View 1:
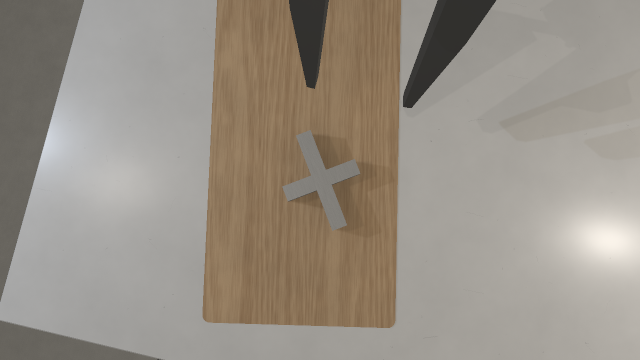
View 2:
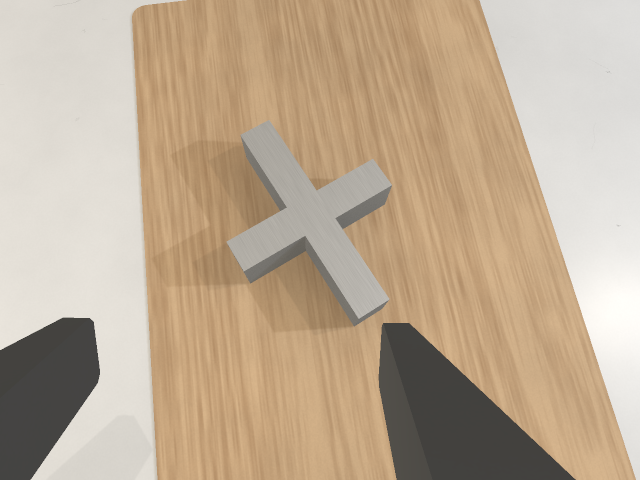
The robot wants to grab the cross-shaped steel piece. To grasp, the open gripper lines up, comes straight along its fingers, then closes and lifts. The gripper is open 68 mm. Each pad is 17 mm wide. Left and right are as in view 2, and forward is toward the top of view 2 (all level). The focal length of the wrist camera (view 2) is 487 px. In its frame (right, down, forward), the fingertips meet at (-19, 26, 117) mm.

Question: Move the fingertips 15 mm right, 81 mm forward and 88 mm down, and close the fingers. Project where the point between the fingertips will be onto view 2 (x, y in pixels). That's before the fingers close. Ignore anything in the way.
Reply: (306, 189)

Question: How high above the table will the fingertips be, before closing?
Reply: 19 mm

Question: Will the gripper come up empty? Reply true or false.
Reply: true
